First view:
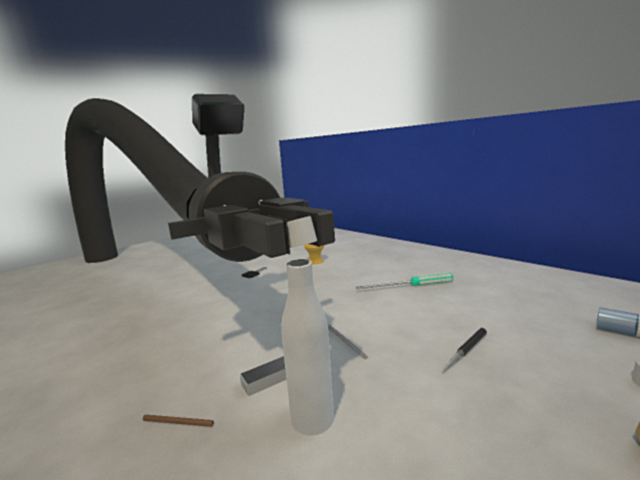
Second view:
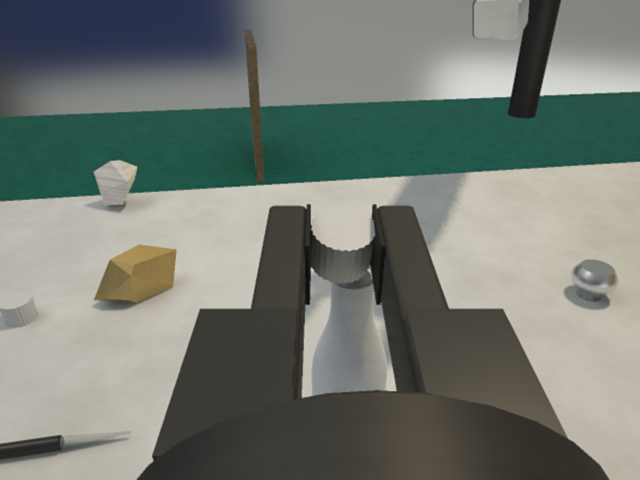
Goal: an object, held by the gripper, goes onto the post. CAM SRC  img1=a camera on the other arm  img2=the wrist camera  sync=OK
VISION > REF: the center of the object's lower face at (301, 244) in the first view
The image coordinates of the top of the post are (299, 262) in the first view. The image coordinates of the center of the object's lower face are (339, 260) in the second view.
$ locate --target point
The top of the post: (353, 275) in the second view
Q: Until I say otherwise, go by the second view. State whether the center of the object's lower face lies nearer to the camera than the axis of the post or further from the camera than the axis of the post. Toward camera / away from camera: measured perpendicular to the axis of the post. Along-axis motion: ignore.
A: nearer
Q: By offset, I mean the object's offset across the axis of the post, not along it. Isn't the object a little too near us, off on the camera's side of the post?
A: Yes
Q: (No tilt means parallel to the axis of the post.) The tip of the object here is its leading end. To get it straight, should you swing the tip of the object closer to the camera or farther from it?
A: closer
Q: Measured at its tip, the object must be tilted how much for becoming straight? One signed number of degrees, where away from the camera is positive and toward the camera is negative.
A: -16°
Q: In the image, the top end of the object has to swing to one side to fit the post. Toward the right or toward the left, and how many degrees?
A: Toward the left, 4°
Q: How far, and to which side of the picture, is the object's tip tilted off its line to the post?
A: 4° to the left
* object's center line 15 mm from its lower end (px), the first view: (295, 222)
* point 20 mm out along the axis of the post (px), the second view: (355, 228)
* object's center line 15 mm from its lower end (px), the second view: (343, 229)
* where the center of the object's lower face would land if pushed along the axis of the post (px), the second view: (339, 283)
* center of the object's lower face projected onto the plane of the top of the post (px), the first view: (302, 259)
